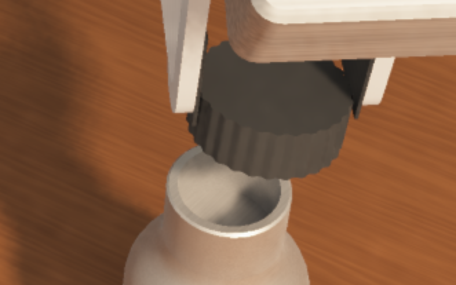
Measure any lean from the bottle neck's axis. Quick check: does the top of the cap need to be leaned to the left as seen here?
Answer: Yes.

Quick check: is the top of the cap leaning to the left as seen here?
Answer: No.

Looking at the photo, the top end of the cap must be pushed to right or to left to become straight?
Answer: left

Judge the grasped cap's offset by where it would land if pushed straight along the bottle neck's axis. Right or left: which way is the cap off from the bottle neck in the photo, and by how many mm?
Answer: Right, 6 mm

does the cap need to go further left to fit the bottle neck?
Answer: yes

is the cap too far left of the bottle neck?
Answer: no

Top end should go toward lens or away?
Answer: toward

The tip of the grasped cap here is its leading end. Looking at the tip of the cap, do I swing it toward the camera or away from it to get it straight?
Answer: Away

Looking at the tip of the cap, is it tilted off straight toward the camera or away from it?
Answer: Toward
